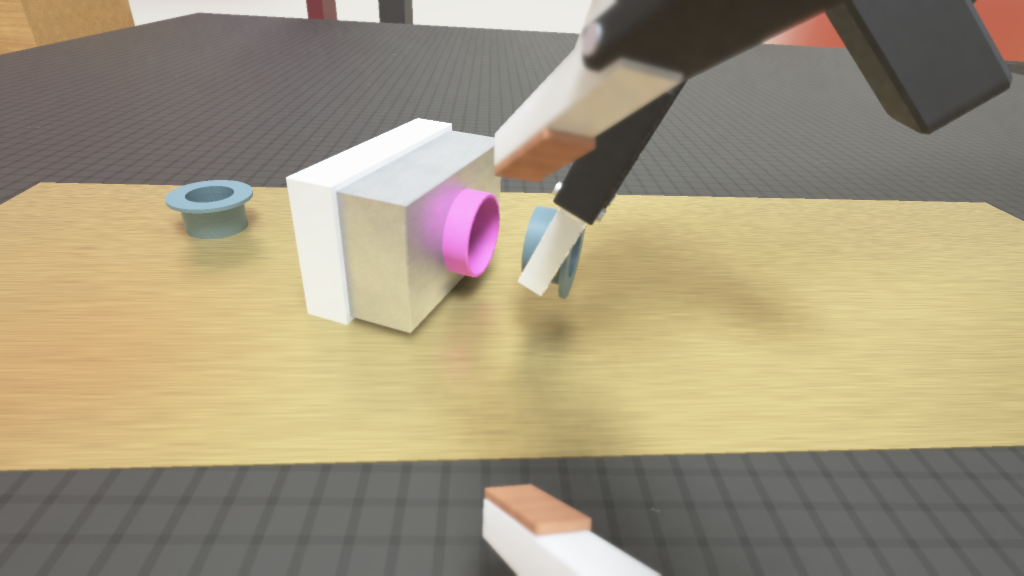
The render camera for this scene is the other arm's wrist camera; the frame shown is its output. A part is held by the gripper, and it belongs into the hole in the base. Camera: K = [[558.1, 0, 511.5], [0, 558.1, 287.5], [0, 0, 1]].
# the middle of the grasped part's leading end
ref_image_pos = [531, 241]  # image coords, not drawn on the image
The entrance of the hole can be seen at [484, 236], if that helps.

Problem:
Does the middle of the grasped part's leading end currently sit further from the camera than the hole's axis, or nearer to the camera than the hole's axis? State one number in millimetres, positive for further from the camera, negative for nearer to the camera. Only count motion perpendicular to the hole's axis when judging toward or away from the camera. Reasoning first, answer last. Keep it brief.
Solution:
Leading end at [531, 241], hole at [484, 236]
Gap along the axis ≈ 23.0 mm
Pushed straight in, it lands at [481, 230]
Its miss has a component of 3.6 px nearer to the camera
Scale that way ≈ 0.79 px/mm
Offset = 3.6 / 0.79 = 4.6 mm
Answer: -4.6
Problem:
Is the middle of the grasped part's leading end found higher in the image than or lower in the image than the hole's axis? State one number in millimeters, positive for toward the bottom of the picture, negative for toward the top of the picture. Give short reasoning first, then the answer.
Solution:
Leading end at [531, 241], hole at [484, 236]
Gap along the axis ≈ 23.0 mm
Pushed straight in, it lands at [481, 230]
Its miss has a component of 4.5 px toward the top of the picture
Scale that way ≈ 2.3 px/mm
Offset = 4.5 / 2.3 = 2.0 mm
Answer: -2.0
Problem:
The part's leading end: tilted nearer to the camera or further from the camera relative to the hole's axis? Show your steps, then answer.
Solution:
If it were straight, the part would be seen about 75° from end-on
It's seen about 79° from end-on
Its tail end leans 79 - 75 = 4° further from the camera, so its leading end points nearer to the camera
Answer: nearer
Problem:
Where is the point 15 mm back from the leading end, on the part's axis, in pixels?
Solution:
[566, 248]
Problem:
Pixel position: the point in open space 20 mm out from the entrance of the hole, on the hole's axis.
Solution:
[527, 245]
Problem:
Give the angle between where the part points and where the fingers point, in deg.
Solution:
69°
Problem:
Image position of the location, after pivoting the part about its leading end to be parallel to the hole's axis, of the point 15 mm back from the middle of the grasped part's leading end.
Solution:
[566, 248]
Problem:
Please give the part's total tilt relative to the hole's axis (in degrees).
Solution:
4°
